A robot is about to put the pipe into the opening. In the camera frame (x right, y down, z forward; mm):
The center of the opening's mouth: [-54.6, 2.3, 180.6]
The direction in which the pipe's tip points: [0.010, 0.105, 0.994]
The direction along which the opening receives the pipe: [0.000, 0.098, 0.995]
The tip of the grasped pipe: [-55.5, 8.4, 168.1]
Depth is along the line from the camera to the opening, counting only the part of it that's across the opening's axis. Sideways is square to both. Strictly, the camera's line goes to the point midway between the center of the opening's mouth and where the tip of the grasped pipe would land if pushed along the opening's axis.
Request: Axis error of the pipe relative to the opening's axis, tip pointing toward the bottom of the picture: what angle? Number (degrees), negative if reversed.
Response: +0.3

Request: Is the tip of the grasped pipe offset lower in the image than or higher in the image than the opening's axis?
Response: lower

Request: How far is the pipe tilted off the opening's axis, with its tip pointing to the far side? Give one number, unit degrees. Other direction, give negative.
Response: -0.6
